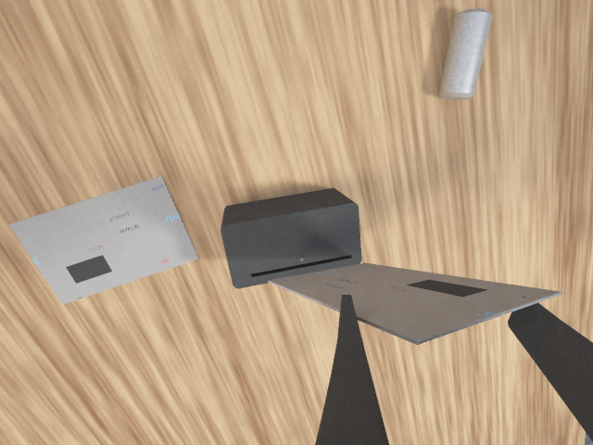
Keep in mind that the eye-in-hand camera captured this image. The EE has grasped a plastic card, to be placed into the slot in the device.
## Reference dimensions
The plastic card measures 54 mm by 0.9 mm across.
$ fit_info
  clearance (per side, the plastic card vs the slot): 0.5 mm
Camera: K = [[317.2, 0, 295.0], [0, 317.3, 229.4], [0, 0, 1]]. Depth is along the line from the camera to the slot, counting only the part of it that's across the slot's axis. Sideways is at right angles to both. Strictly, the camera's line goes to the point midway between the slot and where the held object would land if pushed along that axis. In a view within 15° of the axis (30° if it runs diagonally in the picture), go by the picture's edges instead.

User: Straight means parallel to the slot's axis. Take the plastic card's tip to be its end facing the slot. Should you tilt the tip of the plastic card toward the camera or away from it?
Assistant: toward
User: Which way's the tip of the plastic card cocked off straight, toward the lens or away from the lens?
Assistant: Away
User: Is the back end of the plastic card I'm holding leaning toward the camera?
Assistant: Yes.
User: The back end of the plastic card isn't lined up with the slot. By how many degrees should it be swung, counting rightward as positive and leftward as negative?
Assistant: -22°
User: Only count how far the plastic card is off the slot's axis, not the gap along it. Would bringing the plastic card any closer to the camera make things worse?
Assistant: Yes
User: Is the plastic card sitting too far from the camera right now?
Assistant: No
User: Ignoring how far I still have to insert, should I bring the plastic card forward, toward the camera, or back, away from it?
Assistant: I should bring it back.
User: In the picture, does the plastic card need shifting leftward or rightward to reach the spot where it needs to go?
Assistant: It needs shifting leftward.
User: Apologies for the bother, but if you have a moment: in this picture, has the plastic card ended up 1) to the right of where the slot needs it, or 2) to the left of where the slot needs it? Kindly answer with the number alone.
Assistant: 1
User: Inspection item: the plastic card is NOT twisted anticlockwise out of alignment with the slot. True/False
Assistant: True
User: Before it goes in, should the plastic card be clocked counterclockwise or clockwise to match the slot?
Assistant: counterclockwise
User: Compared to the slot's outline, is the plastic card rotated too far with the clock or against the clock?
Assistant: with
